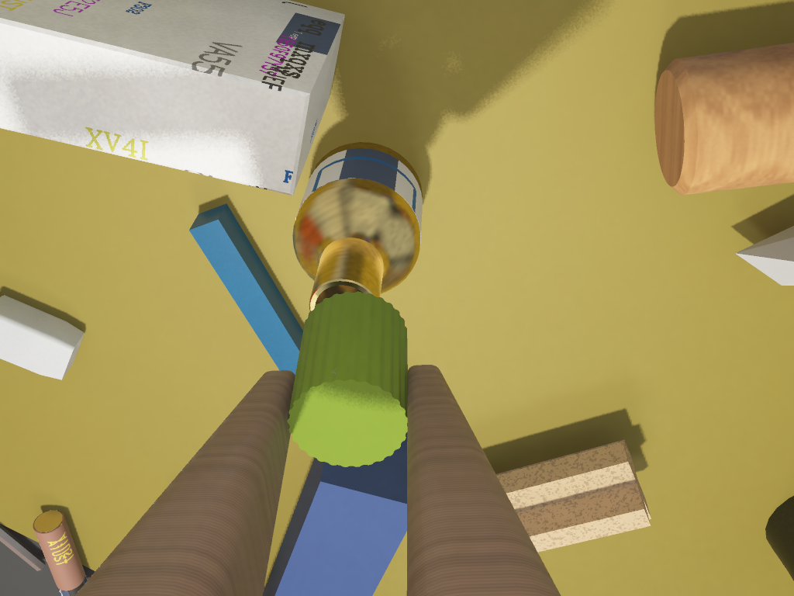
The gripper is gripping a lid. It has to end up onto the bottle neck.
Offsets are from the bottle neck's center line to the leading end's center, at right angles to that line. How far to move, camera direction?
2.0 mm away from the camera.

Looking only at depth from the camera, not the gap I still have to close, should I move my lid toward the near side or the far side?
Toward the far side.

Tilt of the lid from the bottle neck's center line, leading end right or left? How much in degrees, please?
2.8° left

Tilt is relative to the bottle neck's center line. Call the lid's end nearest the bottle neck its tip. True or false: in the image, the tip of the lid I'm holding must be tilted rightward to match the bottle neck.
True

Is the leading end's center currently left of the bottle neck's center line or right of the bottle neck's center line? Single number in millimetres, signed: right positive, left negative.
3.1

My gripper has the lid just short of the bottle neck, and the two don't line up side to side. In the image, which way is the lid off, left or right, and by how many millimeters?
Right, 3.1 mm
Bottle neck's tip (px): [343, 308]
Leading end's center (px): [355, 334]
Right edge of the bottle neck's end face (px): [377, 314]
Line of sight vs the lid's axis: 37.7°
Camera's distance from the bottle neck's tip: 14.7 cm
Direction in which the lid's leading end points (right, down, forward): [0.00, -0.57, 0.82]

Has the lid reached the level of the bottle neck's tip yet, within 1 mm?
No
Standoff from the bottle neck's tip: 10.1 mm
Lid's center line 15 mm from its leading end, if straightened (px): [346, 387]
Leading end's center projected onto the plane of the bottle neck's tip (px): [360, 303]
